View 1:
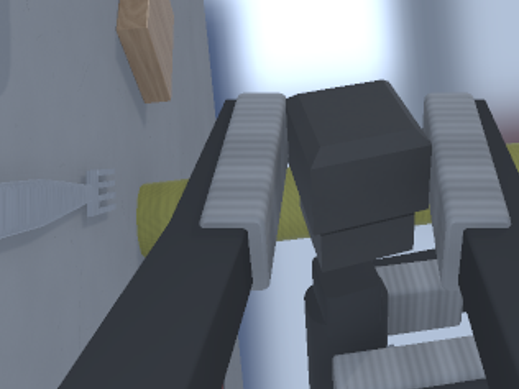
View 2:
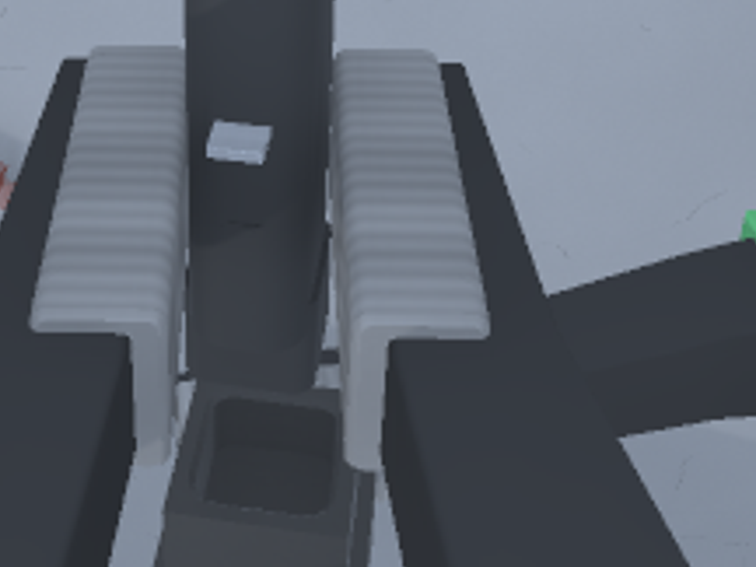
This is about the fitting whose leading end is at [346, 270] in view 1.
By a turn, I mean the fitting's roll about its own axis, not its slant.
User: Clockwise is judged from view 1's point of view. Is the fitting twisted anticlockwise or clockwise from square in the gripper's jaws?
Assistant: Anticlockwise
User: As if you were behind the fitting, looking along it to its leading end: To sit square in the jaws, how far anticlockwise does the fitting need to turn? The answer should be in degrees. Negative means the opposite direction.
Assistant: 10
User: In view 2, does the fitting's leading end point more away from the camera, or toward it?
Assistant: Away
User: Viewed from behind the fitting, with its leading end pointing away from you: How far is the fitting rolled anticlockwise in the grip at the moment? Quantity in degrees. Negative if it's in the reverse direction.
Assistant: -10
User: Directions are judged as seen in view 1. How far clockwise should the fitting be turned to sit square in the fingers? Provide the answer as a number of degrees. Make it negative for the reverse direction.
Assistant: 10
